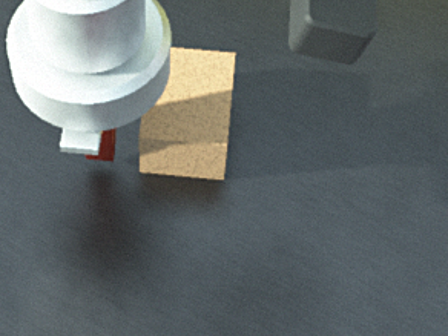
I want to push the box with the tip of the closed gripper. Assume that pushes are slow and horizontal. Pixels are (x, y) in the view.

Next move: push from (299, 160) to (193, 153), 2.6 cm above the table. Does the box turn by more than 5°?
Yes.
